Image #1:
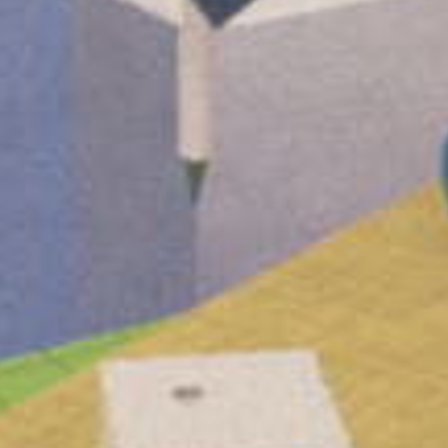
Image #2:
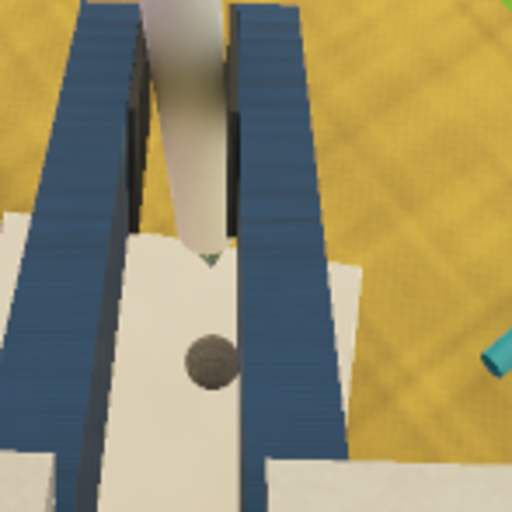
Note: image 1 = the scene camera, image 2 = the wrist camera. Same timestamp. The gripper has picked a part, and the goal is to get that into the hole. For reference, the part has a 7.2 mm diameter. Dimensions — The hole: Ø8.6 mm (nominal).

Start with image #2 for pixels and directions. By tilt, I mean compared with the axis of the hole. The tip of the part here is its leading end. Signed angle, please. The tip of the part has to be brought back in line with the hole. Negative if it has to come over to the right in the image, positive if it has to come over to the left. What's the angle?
2.7°

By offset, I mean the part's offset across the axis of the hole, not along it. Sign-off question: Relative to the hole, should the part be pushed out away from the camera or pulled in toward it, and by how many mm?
Out away from the camera, 2.3 mm
